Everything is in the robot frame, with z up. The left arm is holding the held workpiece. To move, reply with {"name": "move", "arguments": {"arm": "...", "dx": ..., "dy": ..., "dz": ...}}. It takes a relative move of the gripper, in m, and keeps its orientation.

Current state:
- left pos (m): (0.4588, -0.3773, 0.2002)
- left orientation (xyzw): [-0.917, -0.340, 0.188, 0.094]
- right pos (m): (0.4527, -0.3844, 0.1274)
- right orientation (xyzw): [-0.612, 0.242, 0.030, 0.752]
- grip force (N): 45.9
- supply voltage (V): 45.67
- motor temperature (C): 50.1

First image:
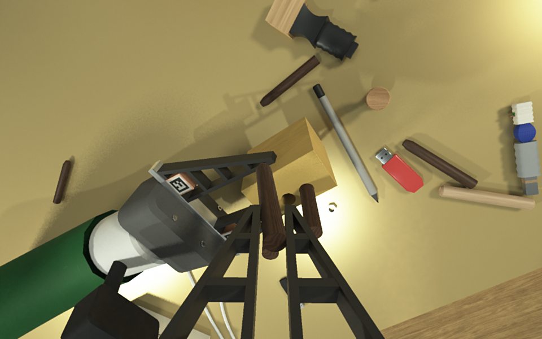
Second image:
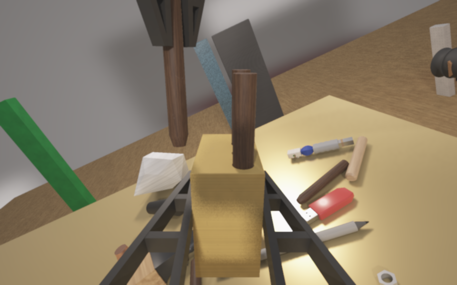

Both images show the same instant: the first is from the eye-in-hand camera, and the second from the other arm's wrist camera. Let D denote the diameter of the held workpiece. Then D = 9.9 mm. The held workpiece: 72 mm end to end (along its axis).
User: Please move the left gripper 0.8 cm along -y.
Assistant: {"name": "move", "arguments": {"arm": "left", "dx": 0.0000, "dy": -0.0080, "dz": 0.0000}}
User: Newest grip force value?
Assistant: 45.9 N
